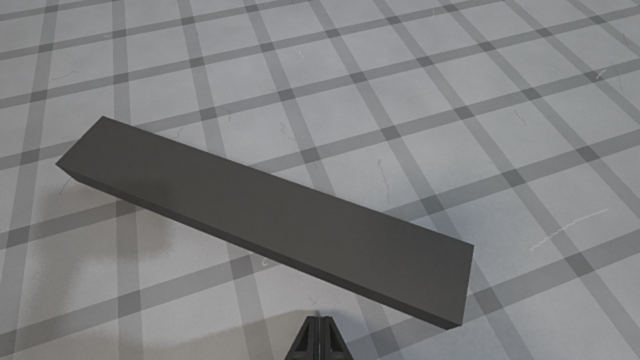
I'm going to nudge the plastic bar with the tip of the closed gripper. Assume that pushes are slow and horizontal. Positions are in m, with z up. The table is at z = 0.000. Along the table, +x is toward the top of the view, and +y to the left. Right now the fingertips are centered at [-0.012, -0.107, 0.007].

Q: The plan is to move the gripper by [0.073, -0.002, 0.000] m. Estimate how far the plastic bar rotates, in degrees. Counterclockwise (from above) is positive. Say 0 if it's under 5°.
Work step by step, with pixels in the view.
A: The push goes from [319, 325] to [323, 174].
In the view, it goes mostly up.
The center of mass is at [253, 209].
The push's line passes right of the center of mass.
Pushing up, right of the center of mass, turns it counterclockwise.
Answer: 28

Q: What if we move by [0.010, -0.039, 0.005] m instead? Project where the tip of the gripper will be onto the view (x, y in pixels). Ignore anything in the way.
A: [415, 297]

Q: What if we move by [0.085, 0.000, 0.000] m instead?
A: [319, 154]
